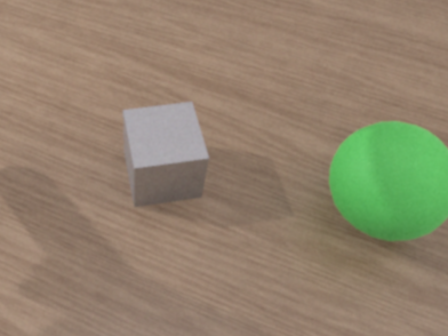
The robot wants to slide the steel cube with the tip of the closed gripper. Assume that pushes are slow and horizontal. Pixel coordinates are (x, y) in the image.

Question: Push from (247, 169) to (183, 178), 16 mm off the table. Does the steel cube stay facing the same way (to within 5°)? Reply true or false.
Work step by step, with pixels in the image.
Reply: In the image, it goes mostly left.
The center of mass is at (163, 154). Projected to the push's height, it's at (162, 159).
The push's line passes below the center of mass.
Pushing left, below the center of mass, turns it clockwise.
Answer: false
